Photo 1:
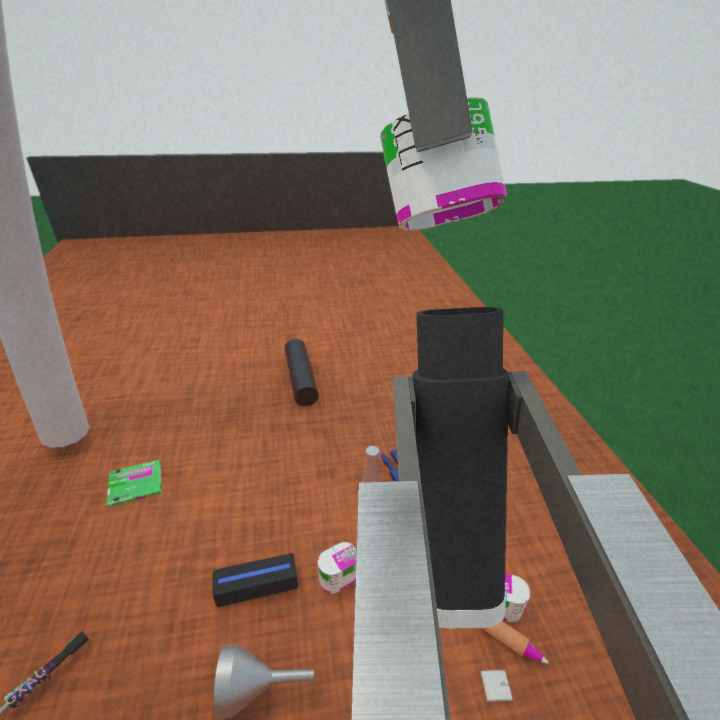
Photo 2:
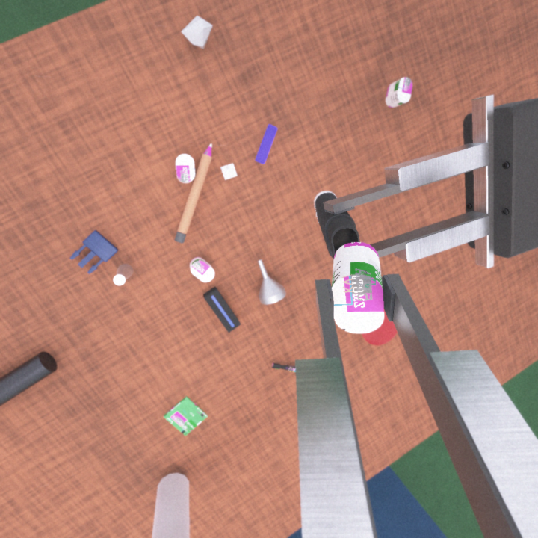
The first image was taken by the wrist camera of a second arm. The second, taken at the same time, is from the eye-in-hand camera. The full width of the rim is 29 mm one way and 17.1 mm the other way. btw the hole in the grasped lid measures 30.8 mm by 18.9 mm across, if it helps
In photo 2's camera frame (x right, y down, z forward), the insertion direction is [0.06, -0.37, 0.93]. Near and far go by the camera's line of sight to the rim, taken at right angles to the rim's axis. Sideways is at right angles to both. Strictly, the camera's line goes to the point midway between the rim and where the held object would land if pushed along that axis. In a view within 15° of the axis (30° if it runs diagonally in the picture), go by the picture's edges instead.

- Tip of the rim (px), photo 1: (459, 311)
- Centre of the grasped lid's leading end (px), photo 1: (451, 214)
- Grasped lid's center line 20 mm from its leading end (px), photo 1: (439, 153)
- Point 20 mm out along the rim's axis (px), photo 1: (458, 251)
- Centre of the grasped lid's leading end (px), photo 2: (356, 270)
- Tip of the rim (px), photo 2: (346, 248)
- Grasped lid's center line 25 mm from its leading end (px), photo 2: (357, 299)
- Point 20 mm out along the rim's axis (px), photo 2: (352, 259)
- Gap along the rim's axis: 31.8 mm
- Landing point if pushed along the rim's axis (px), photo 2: (347, 251)
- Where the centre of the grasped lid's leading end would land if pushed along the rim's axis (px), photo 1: (453, 311)

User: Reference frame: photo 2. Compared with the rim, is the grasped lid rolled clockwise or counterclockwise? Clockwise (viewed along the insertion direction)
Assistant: Clockwise

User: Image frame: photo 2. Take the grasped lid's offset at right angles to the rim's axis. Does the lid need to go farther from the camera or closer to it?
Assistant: Closer to the camera, by 2.0 mm.

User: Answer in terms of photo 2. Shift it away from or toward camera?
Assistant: Toward

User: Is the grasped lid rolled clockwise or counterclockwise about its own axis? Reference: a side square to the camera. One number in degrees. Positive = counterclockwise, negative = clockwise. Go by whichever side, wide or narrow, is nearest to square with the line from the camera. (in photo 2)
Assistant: 3

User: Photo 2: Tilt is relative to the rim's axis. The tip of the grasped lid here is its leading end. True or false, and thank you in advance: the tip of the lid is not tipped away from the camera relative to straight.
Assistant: True

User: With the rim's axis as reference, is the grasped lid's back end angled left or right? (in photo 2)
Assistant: Left

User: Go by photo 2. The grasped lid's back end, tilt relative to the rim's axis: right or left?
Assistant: Left

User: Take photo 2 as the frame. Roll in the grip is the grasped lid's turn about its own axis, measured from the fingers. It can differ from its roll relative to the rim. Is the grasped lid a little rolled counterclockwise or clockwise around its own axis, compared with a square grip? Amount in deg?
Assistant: Counterclockwise, 5°
